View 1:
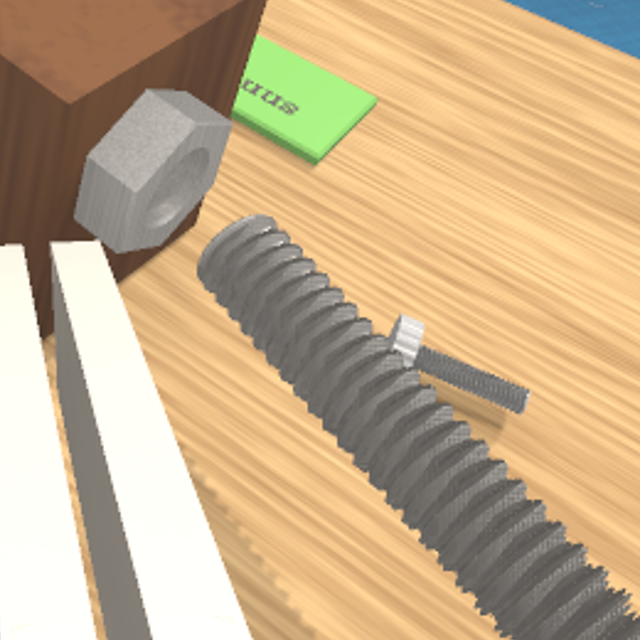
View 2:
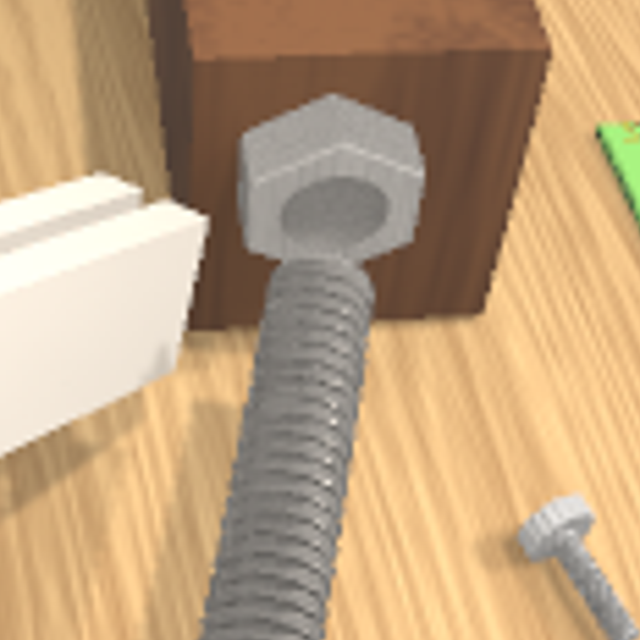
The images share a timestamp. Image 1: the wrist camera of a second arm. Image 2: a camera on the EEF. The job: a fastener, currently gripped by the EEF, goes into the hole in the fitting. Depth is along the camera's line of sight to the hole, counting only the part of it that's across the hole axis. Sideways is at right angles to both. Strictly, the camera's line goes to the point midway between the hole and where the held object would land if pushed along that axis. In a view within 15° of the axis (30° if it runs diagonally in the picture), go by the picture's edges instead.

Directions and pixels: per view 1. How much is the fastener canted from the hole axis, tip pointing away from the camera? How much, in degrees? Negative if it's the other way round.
+11

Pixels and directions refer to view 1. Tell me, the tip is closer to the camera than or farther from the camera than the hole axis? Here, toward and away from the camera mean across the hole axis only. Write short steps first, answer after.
View 1: tip at (233, 247), hole at (177, 188)
View 2: tip at (322, 285), hole at (334, 214)
Let g be the gap along the axis, d the offset away from view 1's camera, and s the offset downward in view 1
s ≈ 1.8 mm
In view 1 it looks 9.5 mm out along the axis: 0.94 g + 0.33 d = 9.5
In view 2 it looks -2.9 mm across the axis (right is positive): 0.49 d - 0.87 s = -2.9
Solving: g = 11.1 mm, d = -2.7 mm
=> closer

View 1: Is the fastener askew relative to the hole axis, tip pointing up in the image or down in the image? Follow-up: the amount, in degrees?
up, 11 degrees
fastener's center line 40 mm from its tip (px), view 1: (494, 538)
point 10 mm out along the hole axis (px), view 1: (240, 234)
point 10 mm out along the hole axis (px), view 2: (348, 282)
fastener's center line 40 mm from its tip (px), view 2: (267, 604)
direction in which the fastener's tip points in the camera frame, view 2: [0.23, -0.81, 0.54]
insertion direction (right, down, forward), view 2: [-0.03, -0.83, 0.56]
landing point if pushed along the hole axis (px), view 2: (308, 210)
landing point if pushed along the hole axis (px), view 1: (163, 195)
